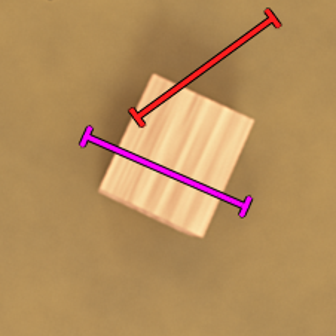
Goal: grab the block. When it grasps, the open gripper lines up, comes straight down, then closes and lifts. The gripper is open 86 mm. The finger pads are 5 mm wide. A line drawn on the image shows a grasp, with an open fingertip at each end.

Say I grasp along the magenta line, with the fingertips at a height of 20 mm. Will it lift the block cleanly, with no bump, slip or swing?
Yes.
